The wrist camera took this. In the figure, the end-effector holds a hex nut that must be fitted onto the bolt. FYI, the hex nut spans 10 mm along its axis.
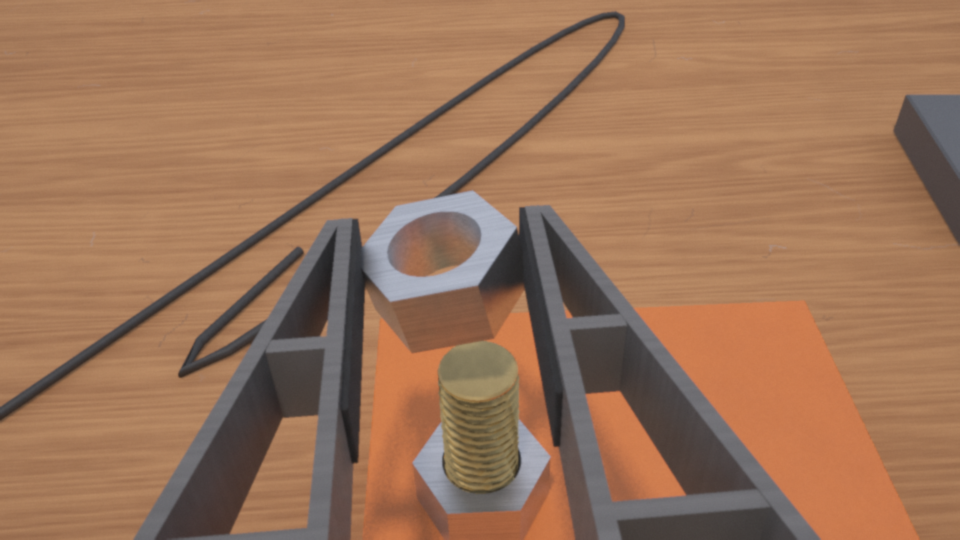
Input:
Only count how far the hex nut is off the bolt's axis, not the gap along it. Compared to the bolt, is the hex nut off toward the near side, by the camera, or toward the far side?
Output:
Toward the far side, 4.4 mm.
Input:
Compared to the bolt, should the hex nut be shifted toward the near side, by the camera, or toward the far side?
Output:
Toward the near side, 4.4 mm.
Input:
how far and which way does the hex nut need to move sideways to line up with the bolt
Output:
3.1 mm right
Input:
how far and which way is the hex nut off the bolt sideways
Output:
3.1 mm left
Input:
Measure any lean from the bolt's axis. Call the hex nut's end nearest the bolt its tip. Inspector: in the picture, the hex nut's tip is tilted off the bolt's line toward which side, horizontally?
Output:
Right
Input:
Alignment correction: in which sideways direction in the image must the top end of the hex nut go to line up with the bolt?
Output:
Right
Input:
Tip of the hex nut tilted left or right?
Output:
Right
